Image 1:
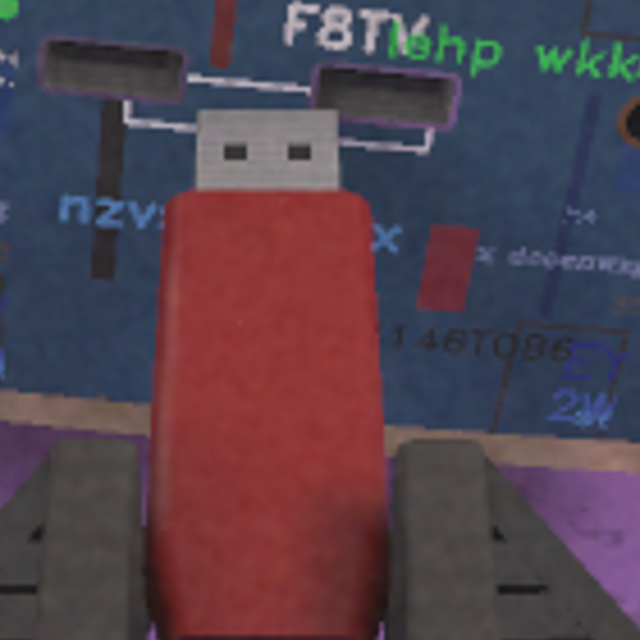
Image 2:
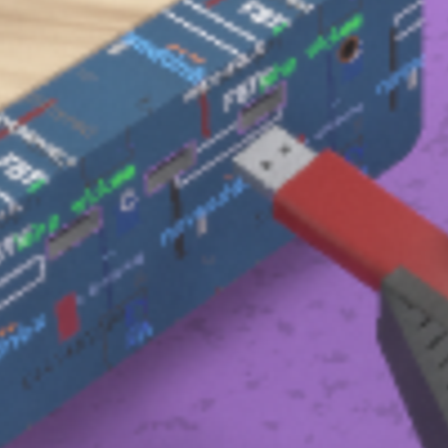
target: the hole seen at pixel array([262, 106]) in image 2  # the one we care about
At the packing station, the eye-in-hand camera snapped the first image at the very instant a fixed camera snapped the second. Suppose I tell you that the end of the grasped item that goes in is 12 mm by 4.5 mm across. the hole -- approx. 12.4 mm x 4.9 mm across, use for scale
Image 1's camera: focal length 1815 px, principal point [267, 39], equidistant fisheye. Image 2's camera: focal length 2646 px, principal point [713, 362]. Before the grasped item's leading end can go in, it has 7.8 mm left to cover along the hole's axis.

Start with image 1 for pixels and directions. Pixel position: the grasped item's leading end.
[267, 127]
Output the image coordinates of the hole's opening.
[385, 95]
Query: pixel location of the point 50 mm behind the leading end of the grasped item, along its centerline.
[267, 619]
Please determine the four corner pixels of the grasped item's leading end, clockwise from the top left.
[197, 107], [337, 107], [335, 146], [198, 146]
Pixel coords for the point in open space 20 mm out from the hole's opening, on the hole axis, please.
[395, 221]
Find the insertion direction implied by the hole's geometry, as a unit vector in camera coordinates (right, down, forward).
[0.01, -0.48, 0.87]
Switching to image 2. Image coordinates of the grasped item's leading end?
[253, 148]
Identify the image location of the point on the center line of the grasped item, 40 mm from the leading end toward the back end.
[412, 263]
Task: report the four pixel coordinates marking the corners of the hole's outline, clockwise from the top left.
[239, 111], [284, 82], [285, 101], [240, 131]
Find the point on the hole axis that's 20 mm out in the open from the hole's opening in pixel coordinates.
[338, 150]
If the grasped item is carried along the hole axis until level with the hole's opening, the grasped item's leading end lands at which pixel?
[223, 131]
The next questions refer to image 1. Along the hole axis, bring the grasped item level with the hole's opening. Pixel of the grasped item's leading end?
[268, 81]
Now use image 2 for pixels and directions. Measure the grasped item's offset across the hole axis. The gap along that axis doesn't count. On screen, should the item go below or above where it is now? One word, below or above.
above
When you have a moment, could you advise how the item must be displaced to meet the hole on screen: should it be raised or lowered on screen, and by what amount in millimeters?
Raised, 7.9 mm
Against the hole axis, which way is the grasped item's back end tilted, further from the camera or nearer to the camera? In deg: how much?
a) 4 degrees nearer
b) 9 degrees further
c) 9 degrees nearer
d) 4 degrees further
b
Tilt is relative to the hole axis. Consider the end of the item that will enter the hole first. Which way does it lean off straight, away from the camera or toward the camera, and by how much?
Toward the camera, 9°
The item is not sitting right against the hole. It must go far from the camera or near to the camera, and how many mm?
Far from the camera, by 7.2 mm.
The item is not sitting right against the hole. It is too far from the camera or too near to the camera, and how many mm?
Too near to the camera, by 7.2 mm.
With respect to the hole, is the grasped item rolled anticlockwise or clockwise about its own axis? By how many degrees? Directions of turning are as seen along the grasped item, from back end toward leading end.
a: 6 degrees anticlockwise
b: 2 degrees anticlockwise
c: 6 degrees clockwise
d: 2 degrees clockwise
a
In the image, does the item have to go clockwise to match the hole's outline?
Yes.
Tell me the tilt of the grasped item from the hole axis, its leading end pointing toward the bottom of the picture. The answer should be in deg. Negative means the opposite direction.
-5
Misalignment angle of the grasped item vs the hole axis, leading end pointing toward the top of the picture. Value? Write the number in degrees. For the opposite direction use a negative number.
+5
